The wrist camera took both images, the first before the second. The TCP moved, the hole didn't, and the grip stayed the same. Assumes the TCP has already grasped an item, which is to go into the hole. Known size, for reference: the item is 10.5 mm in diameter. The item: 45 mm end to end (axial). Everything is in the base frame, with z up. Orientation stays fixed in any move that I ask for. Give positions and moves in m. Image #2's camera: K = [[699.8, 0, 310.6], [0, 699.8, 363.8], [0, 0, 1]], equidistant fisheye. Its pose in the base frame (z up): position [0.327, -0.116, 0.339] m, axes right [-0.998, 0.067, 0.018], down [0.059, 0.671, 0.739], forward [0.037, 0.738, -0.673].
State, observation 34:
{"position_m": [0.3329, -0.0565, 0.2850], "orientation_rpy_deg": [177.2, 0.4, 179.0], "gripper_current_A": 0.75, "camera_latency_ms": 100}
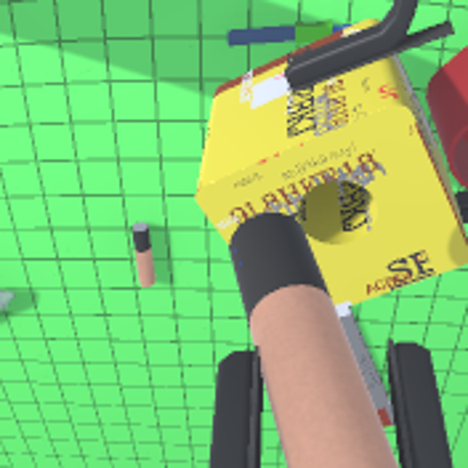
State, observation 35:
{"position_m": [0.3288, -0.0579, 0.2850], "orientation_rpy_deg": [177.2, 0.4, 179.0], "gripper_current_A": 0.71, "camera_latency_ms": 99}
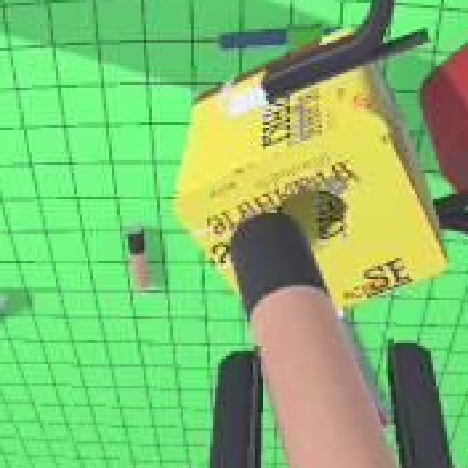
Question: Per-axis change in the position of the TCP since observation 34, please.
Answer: [-0.0041, -0.0014, 0.0000]
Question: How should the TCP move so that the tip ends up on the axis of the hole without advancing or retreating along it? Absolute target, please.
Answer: [0.3227, -0.0482, 0.2848]
